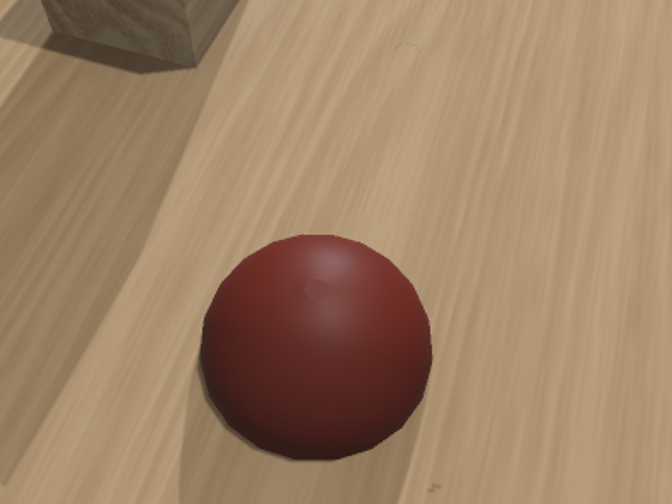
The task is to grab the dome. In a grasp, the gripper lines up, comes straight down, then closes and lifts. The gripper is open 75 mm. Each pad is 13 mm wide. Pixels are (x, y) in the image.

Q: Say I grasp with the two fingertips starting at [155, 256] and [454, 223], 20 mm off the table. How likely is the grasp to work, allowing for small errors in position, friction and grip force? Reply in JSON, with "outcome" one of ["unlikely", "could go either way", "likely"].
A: {"outcome": "unlikely"}
